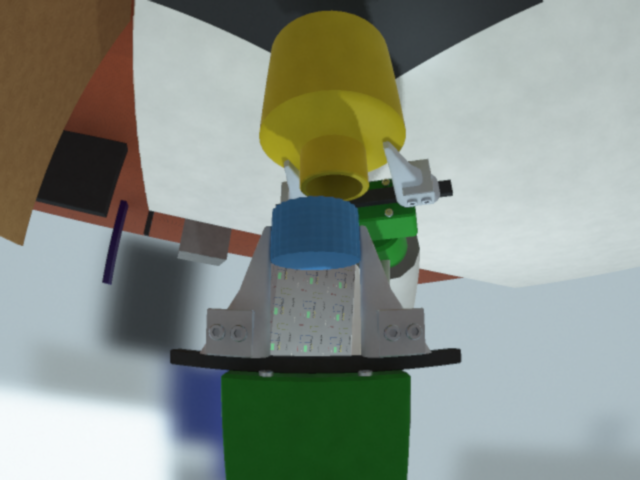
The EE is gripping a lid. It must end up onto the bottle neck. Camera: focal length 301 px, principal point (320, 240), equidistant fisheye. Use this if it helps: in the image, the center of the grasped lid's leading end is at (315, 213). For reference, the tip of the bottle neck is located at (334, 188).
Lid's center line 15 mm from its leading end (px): (315, 249)
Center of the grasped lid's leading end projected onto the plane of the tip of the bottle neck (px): (315, 188)
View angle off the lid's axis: 69 degrees
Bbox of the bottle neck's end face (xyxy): [300, 171, 367, 202]
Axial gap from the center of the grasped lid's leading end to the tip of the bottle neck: 11.4 mm
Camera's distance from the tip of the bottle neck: 12.8 cm
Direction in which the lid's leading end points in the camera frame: [-0.01, -0.96, 0.28]
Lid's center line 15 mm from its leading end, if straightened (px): (315, 248)
